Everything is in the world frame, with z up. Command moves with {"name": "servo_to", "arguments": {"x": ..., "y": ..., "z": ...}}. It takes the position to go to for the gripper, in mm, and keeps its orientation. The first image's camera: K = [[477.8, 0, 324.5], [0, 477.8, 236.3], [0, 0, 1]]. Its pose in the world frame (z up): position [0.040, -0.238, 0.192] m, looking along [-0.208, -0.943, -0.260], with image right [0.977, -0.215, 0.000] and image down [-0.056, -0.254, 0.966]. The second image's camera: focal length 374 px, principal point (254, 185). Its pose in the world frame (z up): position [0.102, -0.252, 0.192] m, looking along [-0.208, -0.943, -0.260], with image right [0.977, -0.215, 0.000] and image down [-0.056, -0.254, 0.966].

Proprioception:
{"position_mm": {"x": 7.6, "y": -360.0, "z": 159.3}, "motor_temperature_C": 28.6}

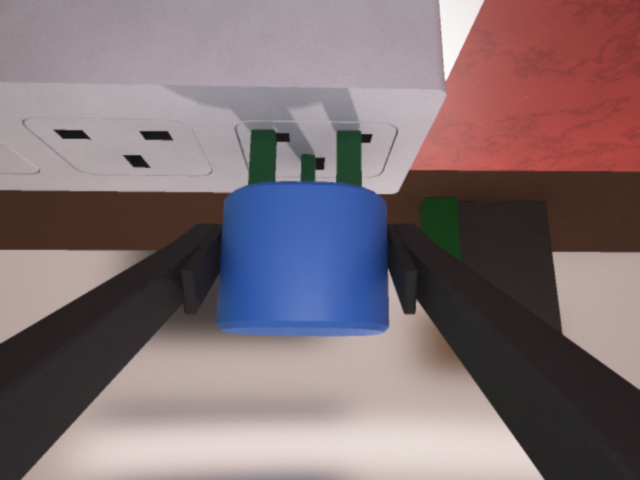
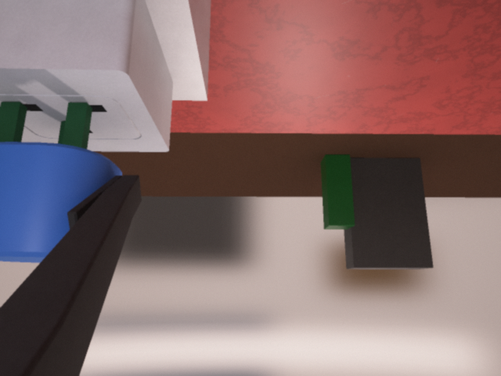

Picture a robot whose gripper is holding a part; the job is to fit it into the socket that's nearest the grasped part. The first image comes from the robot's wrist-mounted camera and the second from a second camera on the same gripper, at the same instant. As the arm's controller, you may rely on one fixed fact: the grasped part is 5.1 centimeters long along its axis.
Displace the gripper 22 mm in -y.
{"name": "servo_to", "arguments": {"x": 7.6, "y": -382.0, "z": 159.3}}

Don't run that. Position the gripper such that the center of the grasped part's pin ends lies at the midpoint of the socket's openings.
{"name": "servo_to", "arguments": {"x": 9.0, "y": -364.1, "z": 159.0}}
